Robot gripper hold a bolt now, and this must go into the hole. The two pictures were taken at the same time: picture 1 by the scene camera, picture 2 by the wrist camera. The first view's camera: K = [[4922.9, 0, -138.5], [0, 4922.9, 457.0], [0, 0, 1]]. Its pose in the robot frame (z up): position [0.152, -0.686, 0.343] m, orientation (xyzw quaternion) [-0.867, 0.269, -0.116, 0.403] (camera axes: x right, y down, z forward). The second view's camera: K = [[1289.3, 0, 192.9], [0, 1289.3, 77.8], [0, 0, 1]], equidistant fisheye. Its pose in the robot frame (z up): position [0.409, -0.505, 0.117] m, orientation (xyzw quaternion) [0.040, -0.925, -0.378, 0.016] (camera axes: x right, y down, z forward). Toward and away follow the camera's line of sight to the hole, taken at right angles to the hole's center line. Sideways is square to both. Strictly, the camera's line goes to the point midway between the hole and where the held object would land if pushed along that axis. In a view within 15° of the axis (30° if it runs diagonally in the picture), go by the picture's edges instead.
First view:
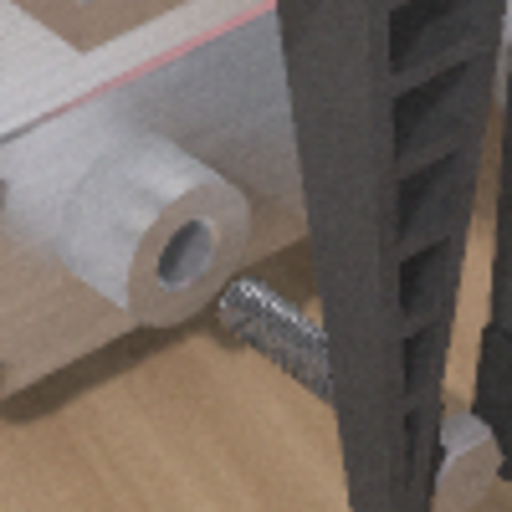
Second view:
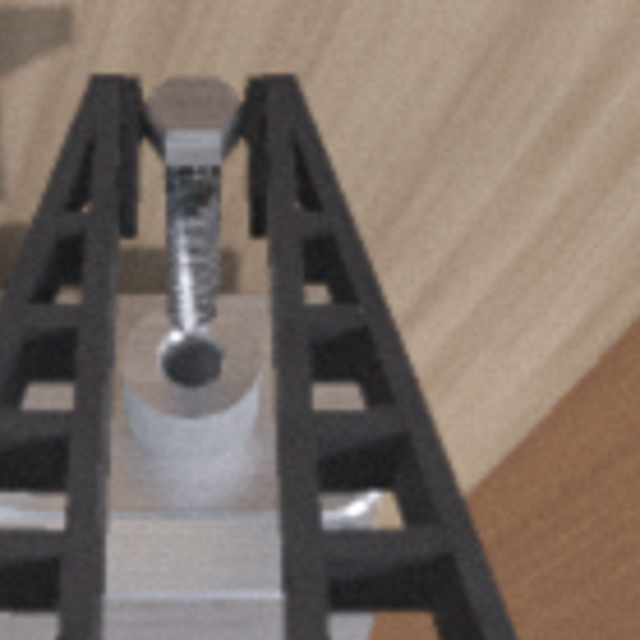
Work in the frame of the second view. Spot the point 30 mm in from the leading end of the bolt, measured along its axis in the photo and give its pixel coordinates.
(193, 129)
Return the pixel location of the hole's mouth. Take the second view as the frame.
(191, 358)
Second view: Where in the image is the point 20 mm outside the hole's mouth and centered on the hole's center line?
(190, 258)
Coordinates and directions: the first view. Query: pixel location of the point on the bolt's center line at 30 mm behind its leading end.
(443, 457)
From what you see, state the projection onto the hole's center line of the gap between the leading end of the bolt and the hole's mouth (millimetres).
7.8 mm
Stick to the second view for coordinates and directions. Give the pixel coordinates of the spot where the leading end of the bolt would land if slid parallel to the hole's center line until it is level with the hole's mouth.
(191, 350)
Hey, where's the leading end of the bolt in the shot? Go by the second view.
(191, 313)
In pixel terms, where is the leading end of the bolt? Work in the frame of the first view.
(238, 300)
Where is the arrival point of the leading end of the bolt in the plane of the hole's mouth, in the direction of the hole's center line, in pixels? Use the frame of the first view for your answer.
(187, 264)
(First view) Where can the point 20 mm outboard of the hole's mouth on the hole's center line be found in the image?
(322, 349)
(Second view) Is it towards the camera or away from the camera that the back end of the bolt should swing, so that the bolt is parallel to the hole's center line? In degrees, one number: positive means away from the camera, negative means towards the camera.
-3
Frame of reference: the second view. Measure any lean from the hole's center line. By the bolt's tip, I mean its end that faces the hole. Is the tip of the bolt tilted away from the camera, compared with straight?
No
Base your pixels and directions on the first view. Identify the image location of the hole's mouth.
(188, 254)
